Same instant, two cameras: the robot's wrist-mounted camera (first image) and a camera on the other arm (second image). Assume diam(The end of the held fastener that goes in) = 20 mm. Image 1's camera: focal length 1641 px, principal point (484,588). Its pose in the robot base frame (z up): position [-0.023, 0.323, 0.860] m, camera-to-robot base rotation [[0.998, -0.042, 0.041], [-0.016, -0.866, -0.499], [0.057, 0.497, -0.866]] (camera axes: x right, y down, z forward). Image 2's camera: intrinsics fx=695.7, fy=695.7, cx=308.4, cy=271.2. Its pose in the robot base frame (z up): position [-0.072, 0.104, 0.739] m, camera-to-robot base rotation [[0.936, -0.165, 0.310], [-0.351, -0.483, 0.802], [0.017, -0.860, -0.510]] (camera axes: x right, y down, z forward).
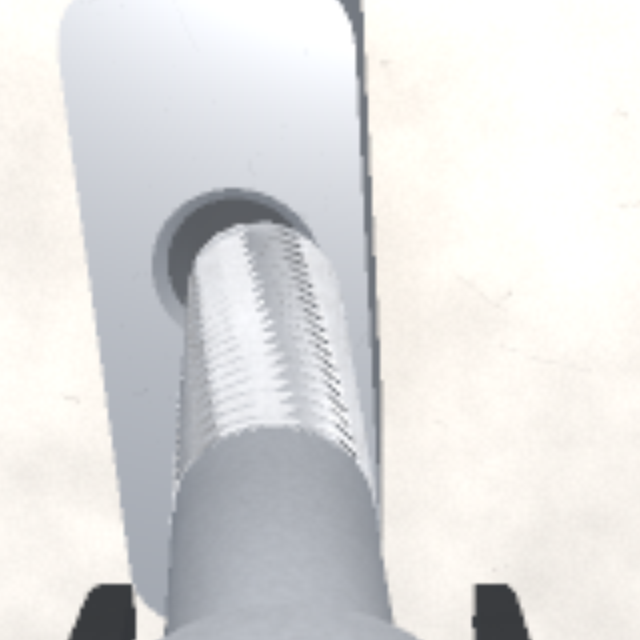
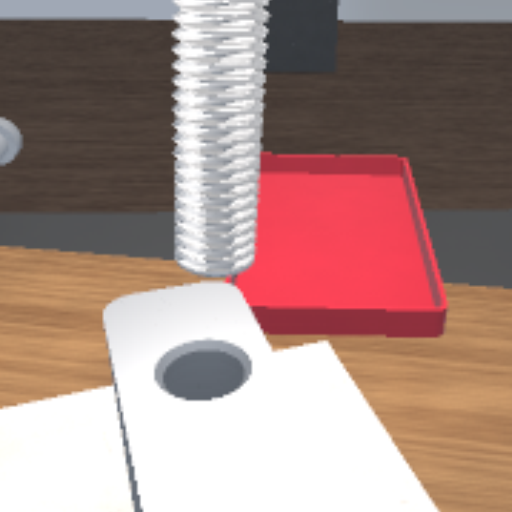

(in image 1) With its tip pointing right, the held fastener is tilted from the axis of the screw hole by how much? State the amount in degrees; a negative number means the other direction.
-4

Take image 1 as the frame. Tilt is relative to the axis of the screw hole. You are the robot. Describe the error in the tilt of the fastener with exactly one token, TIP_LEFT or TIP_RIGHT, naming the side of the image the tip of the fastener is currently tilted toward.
TIP_LEFT

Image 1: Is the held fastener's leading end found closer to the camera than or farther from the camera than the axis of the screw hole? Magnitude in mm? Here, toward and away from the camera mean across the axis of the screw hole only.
closer, 8 mm

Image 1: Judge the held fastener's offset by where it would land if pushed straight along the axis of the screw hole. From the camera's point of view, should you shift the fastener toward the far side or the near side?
The far side

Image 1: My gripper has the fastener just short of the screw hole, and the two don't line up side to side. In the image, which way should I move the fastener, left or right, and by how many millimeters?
Left, 4 mm
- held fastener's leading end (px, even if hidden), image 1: (264,293)
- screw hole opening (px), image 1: (237,272)
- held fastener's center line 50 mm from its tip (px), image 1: (272,459)
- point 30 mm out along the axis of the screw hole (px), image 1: (220,348)
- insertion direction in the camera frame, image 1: [-0.06, -0.50, 0.87]
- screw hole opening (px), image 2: (203,368)
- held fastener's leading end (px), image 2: (214,258)
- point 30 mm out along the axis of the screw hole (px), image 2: (195,266)
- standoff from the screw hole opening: 28 mm
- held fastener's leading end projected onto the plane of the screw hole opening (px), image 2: (220,349)
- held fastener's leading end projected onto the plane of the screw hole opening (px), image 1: (275,228)

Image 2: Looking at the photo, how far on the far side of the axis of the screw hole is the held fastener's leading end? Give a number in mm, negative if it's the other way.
7

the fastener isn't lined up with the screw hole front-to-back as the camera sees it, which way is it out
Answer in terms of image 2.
back, away from the camera
